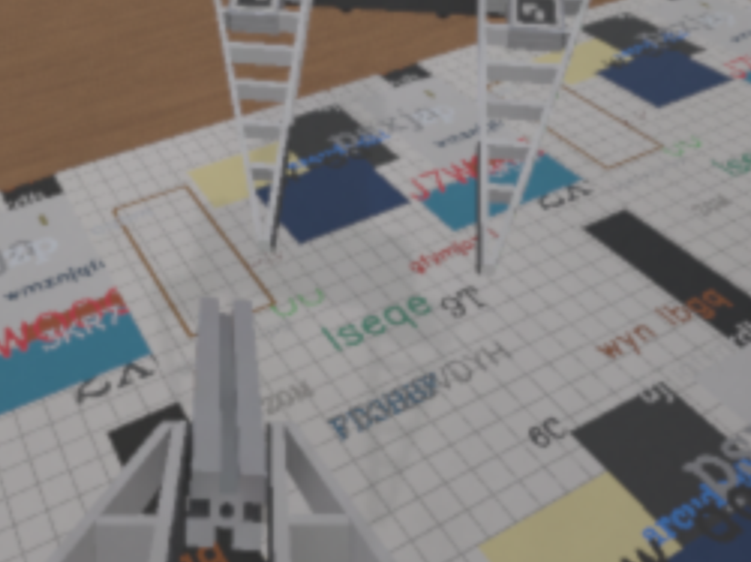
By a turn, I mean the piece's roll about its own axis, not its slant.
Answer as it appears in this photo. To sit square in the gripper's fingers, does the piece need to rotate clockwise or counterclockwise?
Counterclockwise
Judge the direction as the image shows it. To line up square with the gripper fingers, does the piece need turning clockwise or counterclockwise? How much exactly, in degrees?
Counterclockwise, 6°
